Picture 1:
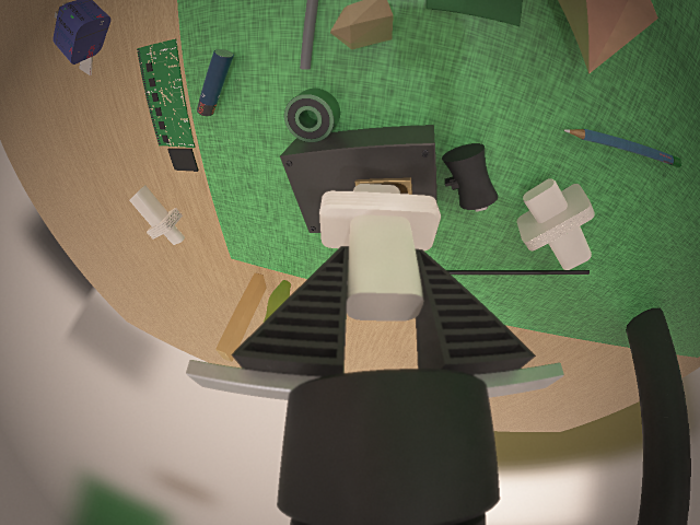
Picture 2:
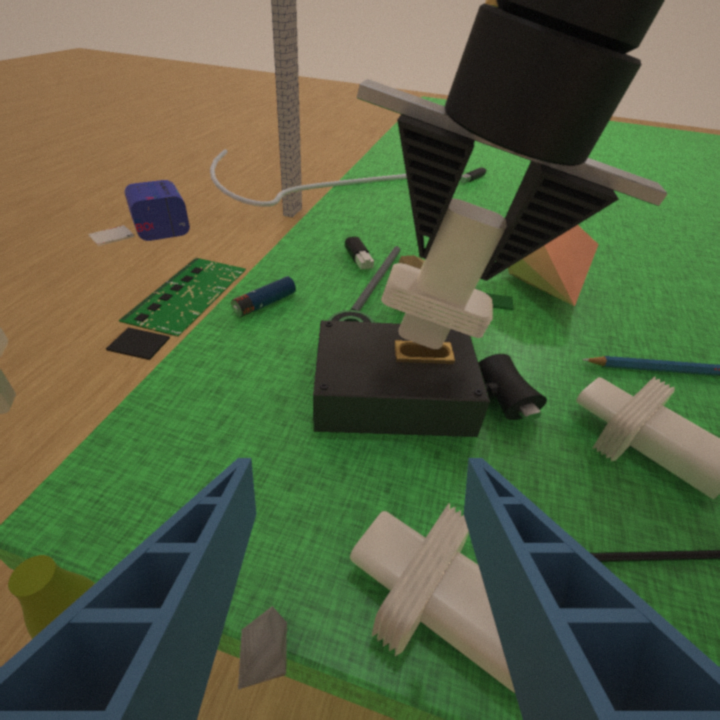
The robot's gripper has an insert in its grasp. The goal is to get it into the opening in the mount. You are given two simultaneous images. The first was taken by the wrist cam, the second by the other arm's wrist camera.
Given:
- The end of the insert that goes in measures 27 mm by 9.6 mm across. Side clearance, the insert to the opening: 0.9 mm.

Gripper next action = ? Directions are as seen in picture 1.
Swing the insert's rear end 11 deg left and 3 deg away from the camera, pivoting on its leading end. Roll it 13 deg counterclockwise, as seen from its rear end. Move the insert 4.4 mm right and 2.9 mm away from the camera. Then guide it straight in.
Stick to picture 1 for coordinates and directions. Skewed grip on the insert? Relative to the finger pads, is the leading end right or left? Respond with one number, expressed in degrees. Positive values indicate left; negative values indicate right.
0
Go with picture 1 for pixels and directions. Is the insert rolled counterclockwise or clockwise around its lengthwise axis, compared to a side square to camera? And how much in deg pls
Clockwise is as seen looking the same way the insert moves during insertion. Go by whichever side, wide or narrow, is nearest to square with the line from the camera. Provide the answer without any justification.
Clockwise, 8 deg
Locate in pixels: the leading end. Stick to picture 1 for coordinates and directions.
(376, 190)
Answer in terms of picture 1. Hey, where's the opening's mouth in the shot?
(383, 192)
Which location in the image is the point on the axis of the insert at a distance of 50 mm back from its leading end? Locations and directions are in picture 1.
(381, 252)
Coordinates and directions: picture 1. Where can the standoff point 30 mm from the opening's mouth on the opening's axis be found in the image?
(375, 224)
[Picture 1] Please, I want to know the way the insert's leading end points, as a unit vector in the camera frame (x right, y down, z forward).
[0.03, -0.73, 0.68]
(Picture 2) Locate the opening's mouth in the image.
(424, 349)
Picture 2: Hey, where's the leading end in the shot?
(419, 339)
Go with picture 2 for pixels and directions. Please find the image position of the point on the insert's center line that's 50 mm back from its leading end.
(452, 266)
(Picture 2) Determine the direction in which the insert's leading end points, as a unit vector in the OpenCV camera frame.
[-0.26, 0.72, 0.65]
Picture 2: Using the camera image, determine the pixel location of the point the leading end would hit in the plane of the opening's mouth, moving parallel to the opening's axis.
(418, 345)
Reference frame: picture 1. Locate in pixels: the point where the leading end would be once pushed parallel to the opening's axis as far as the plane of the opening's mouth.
(377, 186)
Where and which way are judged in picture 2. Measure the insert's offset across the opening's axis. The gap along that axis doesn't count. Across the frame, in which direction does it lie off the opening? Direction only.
left
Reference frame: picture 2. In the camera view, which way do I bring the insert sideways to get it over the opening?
To the right
